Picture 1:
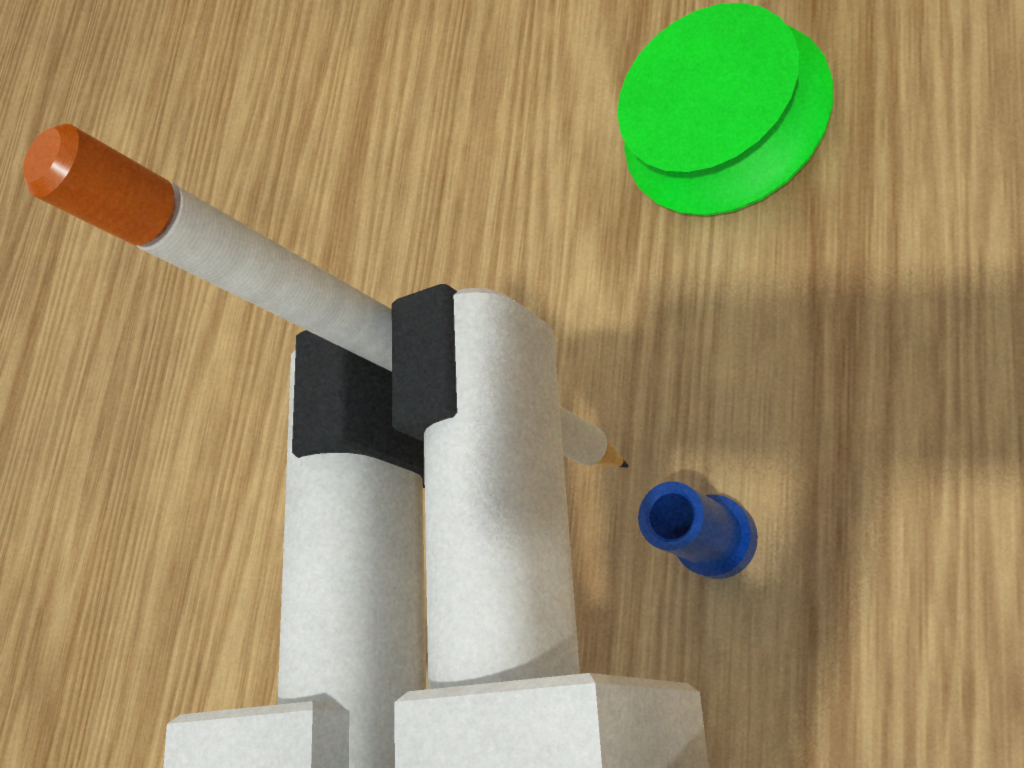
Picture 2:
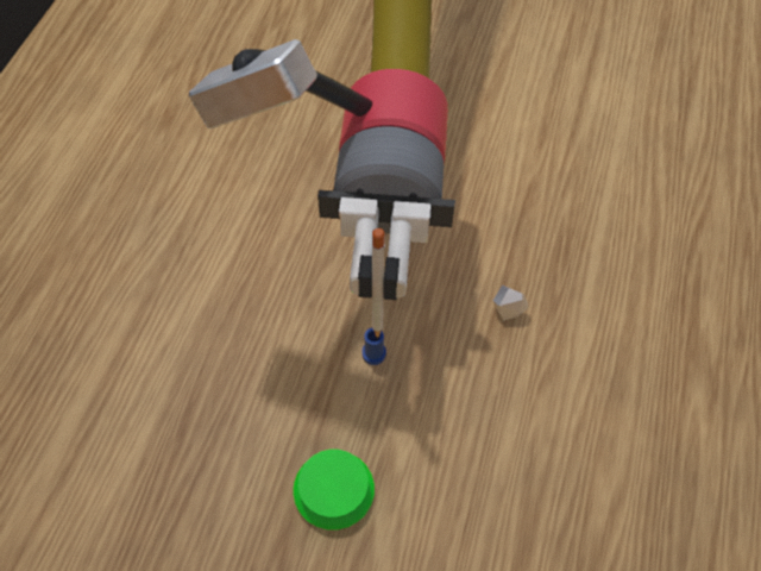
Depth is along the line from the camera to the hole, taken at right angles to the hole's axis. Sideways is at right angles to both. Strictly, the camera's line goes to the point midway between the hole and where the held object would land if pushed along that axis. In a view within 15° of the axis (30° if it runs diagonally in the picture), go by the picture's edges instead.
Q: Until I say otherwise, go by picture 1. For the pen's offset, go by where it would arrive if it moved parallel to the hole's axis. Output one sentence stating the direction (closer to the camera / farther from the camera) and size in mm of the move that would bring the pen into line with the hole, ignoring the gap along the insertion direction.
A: Move it 7 mm closer to the camera.
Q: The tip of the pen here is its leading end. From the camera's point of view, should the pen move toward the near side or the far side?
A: Toward the near side.
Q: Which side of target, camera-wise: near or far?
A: Far.
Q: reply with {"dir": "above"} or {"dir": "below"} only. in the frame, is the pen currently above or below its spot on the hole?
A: {"dir": "above"}
